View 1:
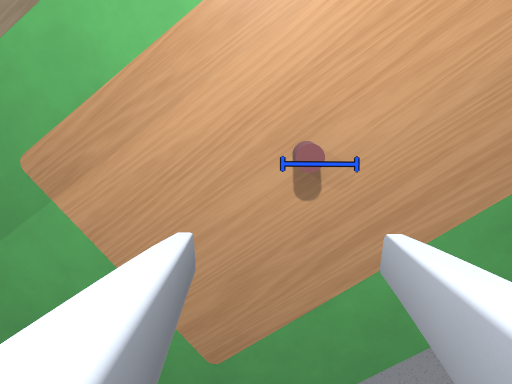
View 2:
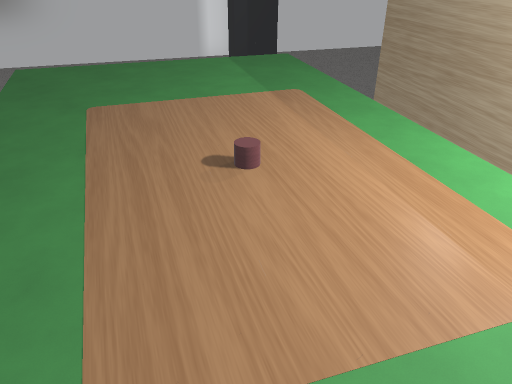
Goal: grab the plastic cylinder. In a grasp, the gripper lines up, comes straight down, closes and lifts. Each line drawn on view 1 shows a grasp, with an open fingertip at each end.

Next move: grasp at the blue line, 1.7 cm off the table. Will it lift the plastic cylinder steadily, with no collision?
Yes.
